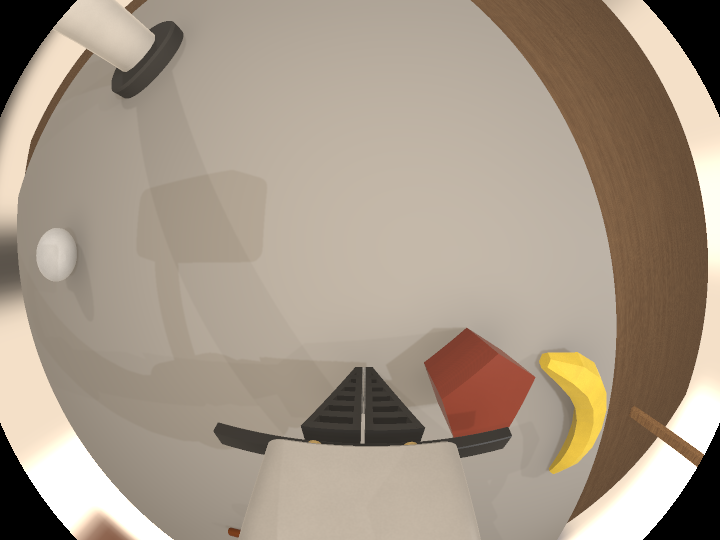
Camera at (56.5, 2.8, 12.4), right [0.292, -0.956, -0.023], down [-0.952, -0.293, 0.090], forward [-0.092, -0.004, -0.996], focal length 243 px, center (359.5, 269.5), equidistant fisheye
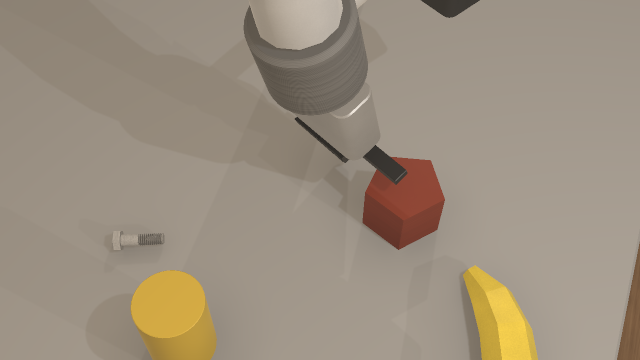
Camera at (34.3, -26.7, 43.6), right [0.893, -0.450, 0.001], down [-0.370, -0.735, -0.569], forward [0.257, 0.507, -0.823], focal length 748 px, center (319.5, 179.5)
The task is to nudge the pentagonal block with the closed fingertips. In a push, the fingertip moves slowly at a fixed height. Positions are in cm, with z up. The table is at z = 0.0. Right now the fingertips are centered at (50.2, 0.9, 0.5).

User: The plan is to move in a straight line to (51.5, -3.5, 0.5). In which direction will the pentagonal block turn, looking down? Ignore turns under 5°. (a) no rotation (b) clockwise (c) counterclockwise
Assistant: b

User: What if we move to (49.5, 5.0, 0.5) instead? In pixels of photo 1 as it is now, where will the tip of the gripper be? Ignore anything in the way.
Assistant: (289, 358)

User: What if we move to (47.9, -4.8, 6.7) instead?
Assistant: (470, 496)
